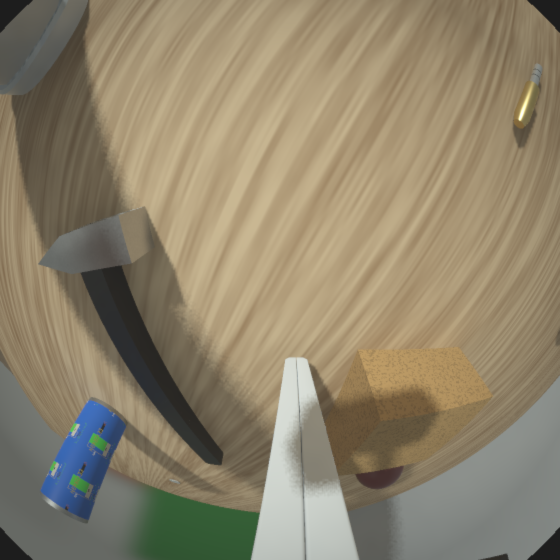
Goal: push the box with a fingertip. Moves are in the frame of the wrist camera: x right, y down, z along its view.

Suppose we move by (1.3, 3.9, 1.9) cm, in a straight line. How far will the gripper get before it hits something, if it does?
All the way

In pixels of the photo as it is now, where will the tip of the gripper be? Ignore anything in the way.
(312, 404)

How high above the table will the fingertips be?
0.8 cm
